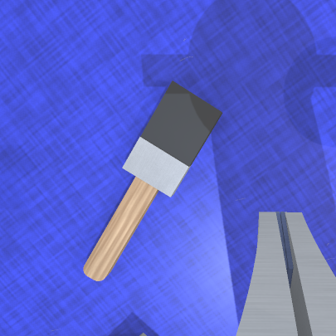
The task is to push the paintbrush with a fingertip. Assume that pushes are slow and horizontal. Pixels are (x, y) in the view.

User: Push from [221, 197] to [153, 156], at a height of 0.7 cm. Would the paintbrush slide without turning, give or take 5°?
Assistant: No.
